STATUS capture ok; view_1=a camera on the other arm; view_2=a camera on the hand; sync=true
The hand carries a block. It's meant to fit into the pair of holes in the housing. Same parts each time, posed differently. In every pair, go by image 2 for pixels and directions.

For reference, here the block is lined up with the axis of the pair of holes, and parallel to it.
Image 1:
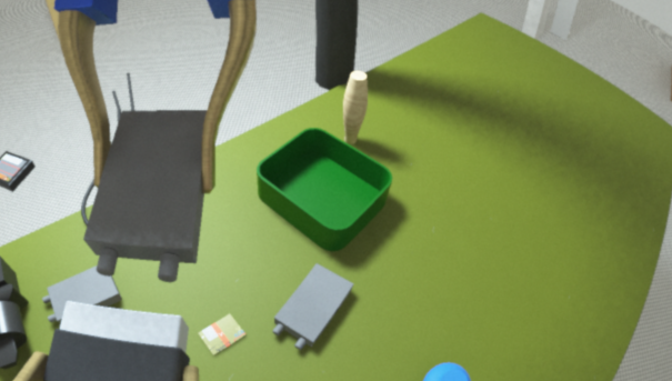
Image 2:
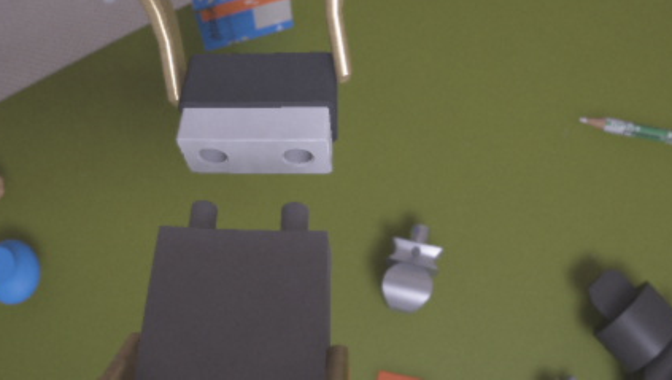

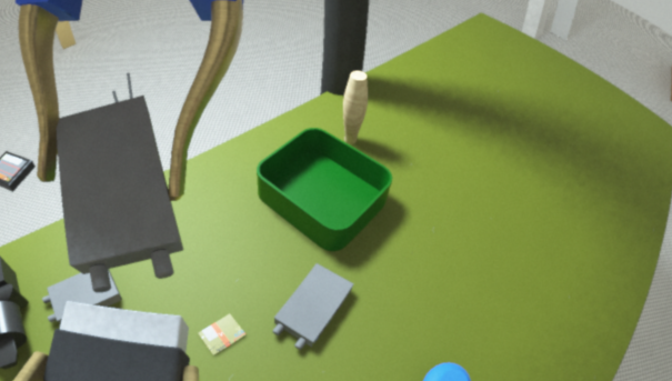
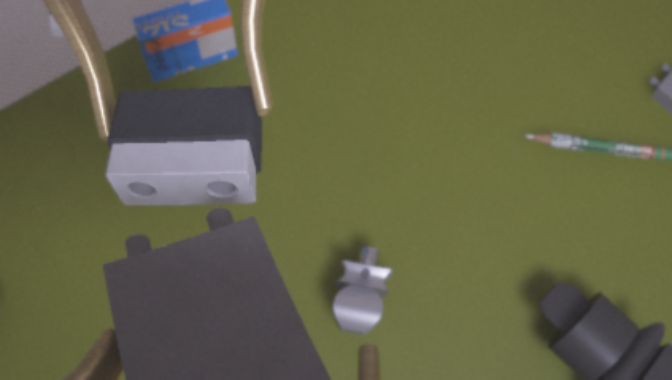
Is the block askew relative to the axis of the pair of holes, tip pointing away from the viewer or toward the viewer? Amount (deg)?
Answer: Away, 15°

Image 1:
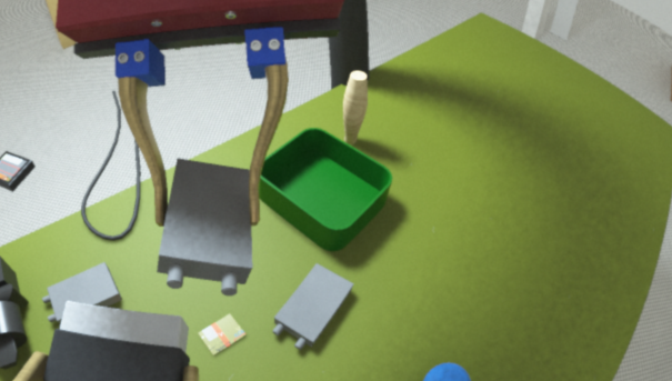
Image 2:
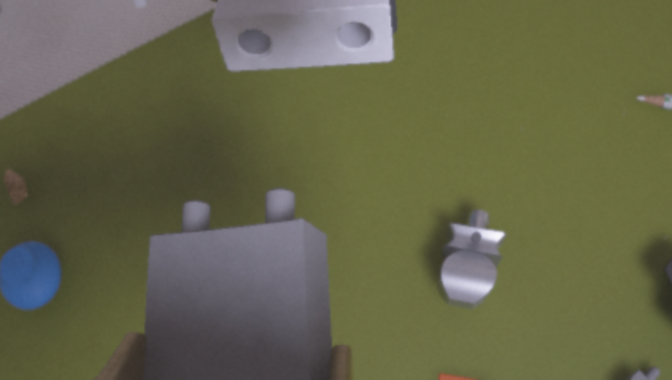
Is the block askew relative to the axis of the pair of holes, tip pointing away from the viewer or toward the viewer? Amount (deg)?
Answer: Toward, 12°

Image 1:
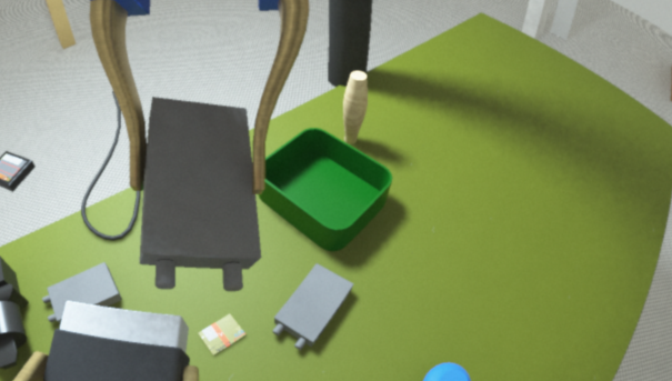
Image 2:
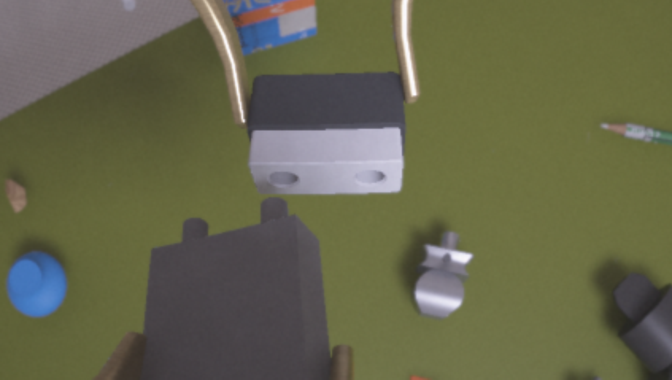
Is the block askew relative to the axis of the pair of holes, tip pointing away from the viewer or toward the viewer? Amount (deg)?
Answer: Away, 7°
